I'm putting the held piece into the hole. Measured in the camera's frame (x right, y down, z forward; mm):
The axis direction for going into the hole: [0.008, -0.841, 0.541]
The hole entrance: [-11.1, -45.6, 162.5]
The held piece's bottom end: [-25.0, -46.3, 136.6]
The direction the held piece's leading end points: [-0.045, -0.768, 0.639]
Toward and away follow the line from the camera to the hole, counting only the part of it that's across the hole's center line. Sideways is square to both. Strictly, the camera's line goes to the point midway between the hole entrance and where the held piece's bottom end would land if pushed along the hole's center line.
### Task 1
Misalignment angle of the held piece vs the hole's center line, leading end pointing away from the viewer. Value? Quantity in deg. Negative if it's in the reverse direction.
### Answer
7

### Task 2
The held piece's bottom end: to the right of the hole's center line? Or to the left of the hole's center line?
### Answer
Left

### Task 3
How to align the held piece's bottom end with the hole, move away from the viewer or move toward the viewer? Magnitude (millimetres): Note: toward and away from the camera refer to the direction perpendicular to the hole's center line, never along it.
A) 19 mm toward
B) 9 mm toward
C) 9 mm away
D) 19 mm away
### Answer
D

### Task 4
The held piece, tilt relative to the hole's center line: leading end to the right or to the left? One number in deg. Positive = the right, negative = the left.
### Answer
-2
